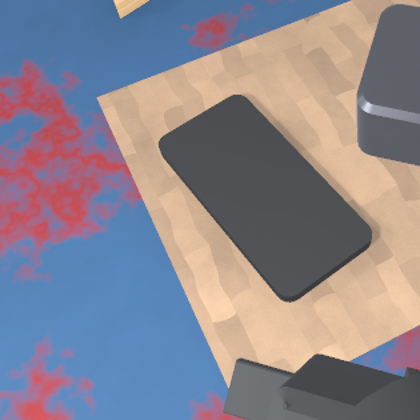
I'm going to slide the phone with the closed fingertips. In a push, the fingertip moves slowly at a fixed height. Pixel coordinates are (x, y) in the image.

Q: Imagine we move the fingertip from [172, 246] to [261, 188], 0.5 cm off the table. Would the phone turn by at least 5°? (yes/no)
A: no
